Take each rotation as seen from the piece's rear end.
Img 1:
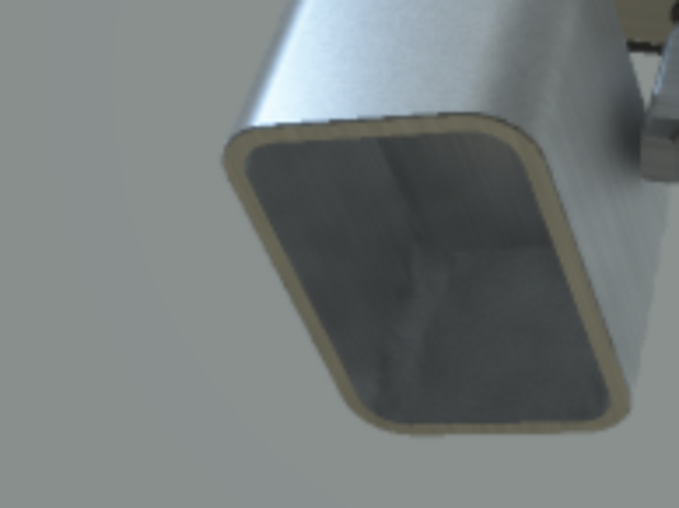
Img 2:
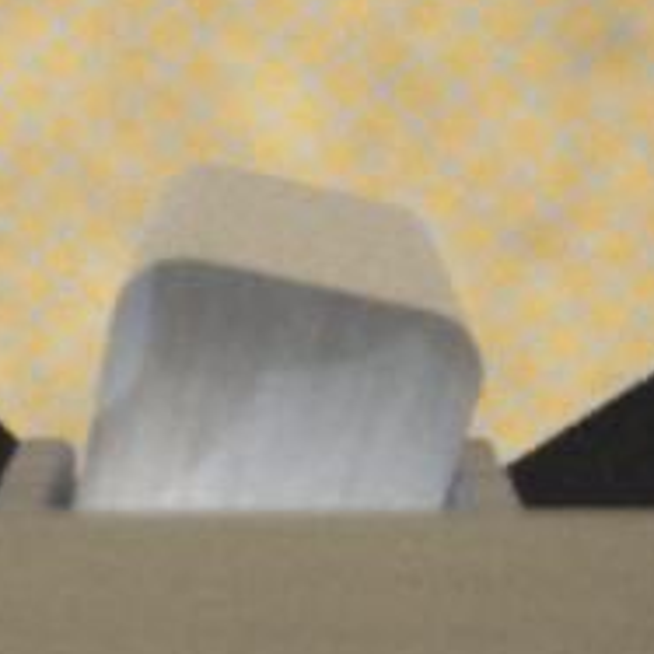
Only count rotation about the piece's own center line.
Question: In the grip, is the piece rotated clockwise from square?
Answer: Yes
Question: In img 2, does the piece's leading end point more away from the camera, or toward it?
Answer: Away
